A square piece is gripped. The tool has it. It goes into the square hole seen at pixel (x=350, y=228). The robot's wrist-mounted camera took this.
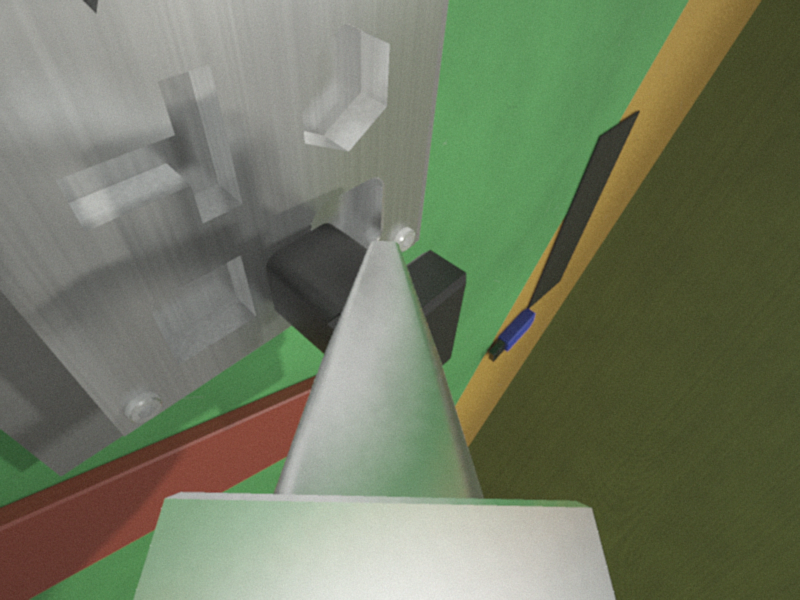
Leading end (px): (304, 269)
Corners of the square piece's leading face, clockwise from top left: (262, 258), (333, 217), (338, 277), (277, 319)
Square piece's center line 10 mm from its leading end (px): (337, 295)
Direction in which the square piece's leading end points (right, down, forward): [-0.71, -0.53, 0.46]
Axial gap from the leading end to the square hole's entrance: 2 mm
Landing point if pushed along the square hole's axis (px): (299, 264)
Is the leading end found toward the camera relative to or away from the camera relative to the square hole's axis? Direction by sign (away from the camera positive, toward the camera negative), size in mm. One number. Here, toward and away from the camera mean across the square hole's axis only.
-6
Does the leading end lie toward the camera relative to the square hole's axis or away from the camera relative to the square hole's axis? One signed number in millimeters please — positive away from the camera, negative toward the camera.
-6
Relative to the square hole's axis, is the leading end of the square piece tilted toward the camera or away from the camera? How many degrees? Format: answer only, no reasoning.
1° away
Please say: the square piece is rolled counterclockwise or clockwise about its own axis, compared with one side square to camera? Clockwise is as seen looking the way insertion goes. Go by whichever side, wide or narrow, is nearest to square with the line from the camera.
Clockwise
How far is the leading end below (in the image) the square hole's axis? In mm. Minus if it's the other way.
13
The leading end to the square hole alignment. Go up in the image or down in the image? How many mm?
13 mm up
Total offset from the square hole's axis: 14 mm
